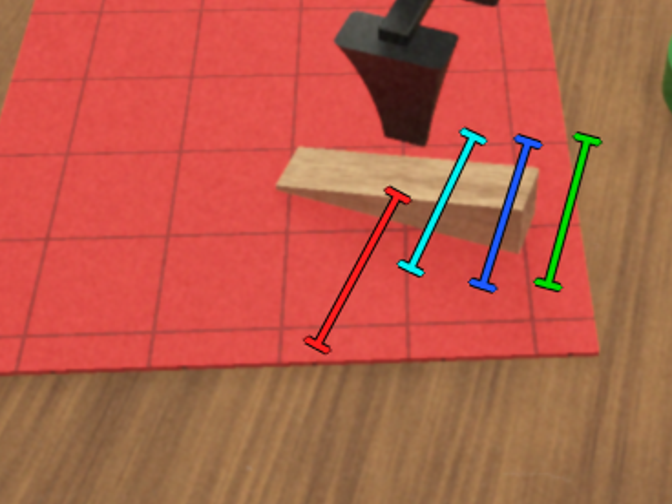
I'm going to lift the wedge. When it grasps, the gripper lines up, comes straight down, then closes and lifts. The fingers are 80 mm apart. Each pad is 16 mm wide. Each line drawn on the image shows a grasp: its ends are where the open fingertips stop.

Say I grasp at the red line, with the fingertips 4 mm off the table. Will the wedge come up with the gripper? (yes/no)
no
